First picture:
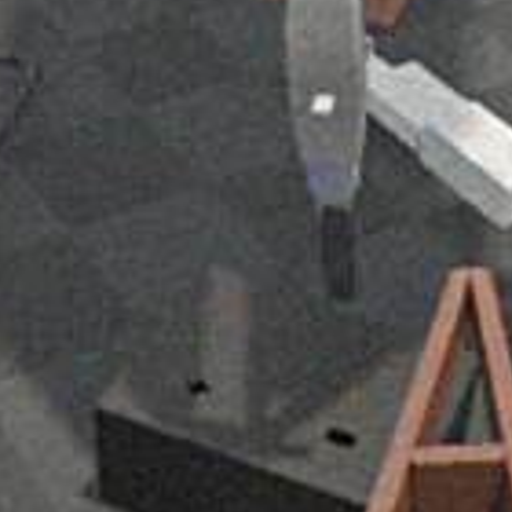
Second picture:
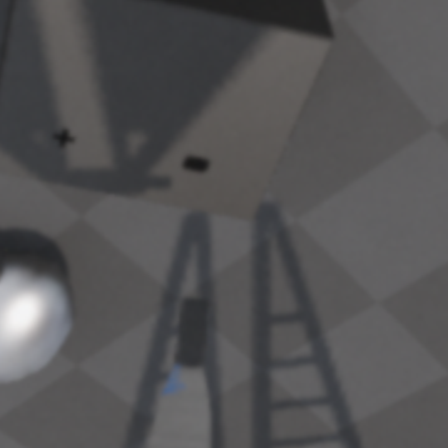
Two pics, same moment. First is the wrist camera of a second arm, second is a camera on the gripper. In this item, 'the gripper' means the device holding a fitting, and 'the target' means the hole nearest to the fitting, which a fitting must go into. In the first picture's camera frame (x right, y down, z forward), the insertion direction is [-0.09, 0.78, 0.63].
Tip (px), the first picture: [342, 294]
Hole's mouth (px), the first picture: [340, 438]
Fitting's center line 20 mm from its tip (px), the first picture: [333, 154]
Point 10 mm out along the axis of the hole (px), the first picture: [346, 386]
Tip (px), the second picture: [195, 304]
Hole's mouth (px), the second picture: [196, 164]
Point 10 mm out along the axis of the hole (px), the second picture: [199, 203]
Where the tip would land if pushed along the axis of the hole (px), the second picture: [185, 181]
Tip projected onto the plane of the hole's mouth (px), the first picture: [325, 455]
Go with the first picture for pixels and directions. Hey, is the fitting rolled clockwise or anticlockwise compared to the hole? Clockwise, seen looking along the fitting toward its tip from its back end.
Anticlockwise
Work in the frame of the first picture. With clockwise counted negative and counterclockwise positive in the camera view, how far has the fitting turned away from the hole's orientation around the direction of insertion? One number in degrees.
+13°
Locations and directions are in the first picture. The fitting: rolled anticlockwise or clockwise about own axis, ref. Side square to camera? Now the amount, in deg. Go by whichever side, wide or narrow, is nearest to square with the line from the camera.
Hard to tell from this view: probably between 27° clockwise and 10° anticlockwise. I'd look again from closer, or from another side.
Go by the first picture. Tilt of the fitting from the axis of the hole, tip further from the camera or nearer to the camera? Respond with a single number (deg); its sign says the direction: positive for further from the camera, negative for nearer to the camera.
-1
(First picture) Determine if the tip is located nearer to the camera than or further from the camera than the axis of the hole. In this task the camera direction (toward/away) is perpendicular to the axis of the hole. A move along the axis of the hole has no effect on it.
Nearer
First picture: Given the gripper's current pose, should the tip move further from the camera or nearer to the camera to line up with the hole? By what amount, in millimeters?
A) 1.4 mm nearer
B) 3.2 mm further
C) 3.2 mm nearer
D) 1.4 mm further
B
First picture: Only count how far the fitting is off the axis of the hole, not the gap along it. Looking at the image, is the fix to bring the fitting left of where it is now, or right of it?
The fix is to bring it right.
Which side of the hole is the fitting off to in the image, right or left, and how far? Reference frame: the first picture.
Left, 1.7 mm
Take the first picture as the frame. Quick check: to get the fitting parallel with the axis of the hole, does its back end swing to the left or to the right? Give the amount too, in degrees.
7° right
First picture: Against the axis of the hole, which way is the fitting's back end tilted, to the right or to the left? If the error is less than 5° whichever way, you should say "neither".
Left
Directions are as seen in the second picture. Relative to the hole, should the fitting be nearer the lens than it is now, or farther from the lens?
Nearer
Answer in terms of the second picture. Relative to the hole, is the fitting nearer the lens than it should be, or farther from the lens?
Farther
